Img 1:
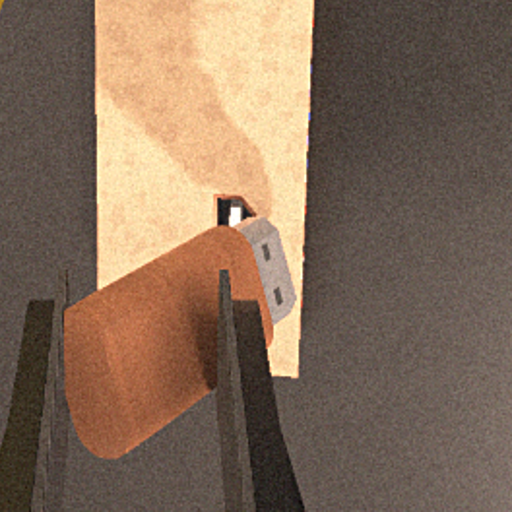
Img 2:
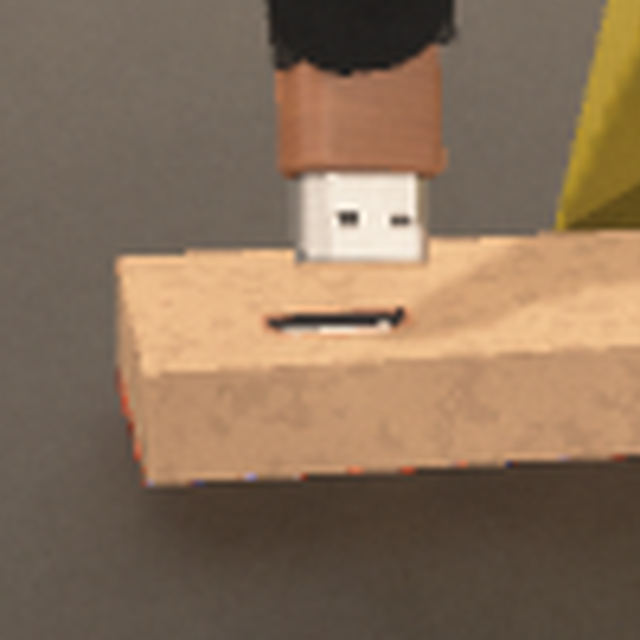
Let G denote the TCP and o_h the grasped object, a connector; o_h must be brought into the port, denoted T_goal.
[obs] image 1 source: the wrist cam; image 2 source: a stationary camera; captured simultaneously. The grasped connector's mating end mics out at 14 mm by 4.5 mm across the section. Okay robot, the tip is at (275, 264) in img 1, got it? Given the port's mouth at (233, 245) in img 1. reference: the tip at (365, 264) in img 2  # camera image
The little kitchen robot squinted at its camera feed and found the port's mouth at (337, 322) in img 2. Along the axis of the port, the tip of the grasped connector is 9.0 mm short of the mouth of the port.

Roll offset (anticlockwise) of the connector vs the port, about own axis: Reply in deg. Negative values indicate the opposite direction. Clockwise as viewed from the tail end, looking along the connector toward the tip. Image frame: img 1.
20

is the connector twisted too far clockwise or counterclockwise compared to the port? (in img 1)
counterclockwise

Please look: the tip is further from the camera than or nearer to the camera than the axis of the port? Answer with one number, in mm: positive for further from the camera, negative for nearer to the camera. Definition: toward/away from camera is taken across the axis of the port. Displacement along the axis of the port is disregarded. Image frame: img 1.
-3

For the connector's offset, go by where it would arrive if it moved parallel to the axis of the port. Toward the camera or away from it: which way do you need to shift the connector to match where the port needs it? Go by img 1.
Away

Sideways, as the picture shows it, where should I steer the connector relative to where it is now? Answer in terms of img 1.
Further left

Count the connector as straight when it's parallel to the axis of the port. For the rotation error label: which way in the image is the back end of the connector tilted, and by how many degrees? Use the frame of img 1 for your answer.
Left, 29°

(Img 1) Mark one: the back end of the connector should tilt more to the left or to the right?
right
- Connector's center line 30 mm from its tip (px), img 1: (141, 351)
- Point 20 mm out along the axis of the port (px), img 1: (221, 313)
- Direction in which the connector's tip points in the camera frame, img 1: [0.62, -0.18, 0.77]
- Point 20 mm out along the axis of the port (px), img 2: (337, 140)
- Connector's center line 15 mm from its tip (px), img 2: (359, 116)
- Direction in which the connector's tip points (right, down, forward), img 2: [0.04, 1.00, -0.05]
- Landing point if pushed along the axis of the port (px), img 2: (365, 346)
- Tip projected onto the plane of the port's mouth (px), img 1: (278, 235)
